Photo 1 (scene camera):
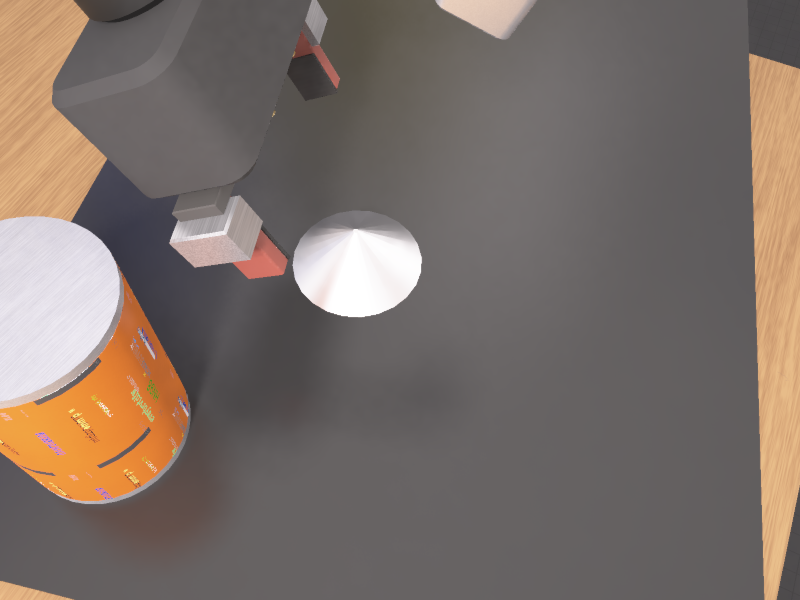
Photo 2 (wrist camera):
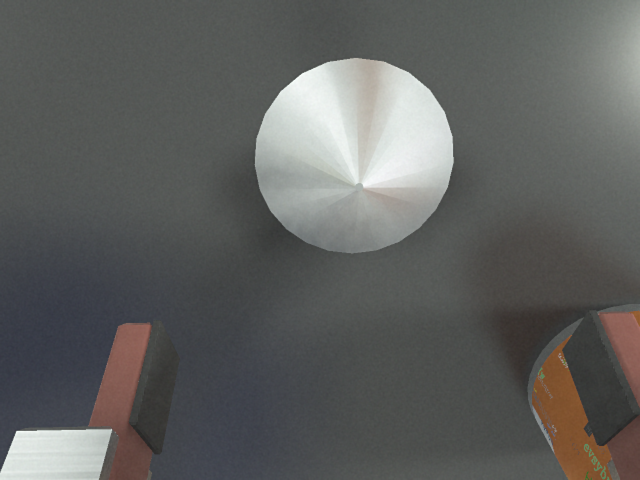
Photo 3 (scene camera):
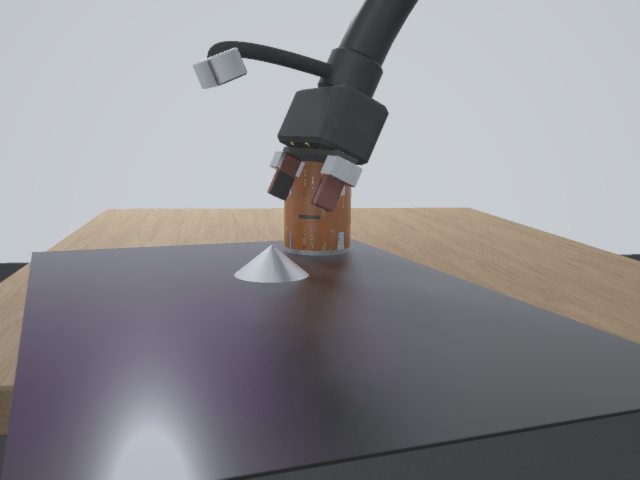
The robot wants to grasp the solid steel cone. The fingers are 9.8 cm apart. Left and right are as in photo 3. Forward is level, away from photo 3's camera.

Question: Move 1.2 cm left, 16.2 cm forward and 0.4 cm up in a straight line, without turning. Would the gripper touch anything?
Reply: Yes
